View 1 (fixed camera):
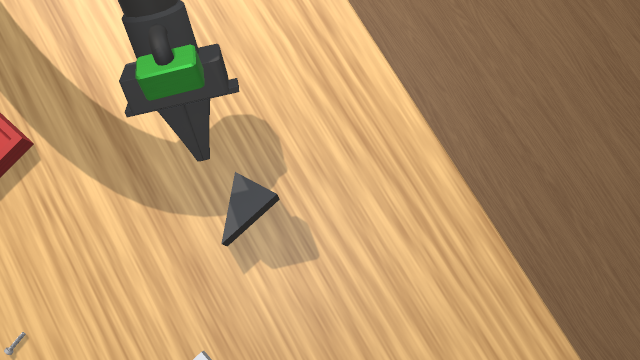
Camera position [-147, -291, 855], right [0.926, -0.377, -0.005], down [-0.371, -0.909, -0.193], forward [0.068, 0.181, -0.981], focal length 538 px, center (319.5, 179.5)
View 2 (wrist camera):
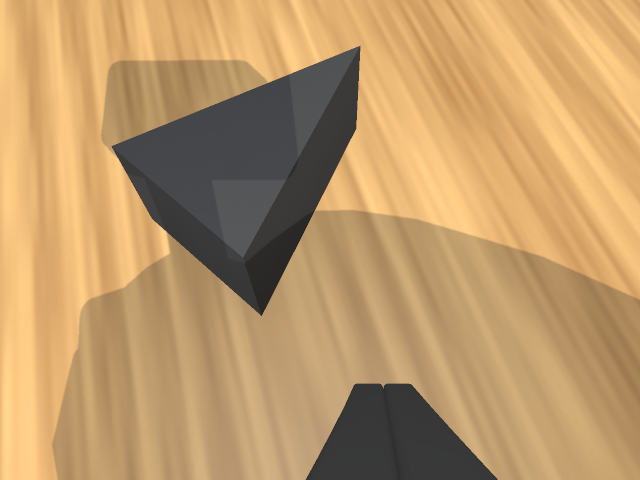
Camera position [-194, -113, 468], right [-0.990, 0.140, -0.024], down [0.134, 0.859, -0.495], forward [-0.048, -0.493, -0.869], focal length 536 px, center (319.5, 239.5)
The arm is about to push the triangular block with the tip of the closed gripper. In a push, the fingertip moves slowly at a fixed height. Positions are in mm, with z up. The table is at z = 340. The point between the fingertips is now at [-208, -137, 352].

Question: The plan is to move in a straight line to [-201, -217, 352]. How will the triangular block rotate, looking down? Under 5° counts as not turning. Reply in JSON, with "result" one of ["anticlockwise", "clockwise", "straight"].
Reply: {"result": "anticlockwise"}

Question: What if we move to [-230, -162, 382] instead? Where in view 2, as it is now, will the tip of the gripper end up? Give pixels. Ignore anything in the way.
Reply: [483, 218]
